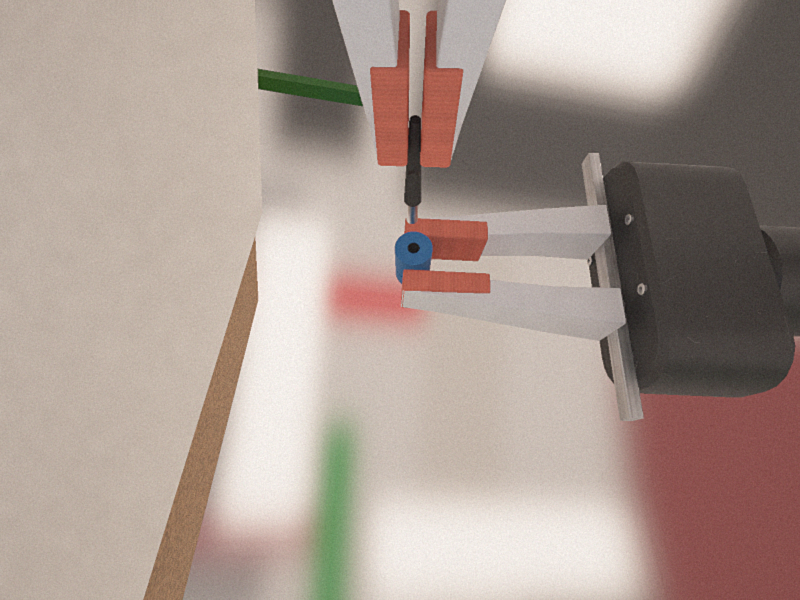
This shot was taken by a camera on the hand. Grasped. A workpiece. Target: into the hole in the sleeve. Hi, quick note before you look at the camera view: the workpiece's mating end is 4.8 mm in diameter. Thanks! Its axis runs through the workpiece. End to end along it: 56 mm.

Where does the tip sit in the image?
[412, 219]
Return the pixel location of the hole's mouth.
[413, 247]
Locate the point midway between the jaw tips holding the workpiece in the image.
[414, 140]
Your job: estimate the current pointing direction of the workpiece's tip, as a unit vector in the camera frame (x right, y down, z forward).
[0.01, 0.40, 0.92]
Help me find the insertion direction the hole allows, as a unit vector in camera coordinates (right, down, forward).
[0.01, 0.38, 0.92]
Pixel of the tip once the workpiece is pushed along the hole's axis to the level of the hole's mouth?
[411, 227]
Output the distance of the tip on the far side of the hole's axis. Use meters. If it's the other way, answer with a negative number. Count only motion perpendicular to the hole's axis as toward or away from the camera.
0.0105
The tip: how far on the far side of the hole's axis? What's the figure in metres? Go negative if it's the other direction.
0.0105
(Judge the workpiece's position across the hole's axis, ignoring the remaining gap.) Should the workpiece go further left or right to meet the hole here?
right
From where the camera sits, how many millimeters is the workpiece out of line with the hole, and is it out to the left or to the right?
1.0 mm, to the left
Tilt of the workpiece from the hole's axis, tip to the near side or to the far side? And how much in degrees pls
Near side, 1 deg
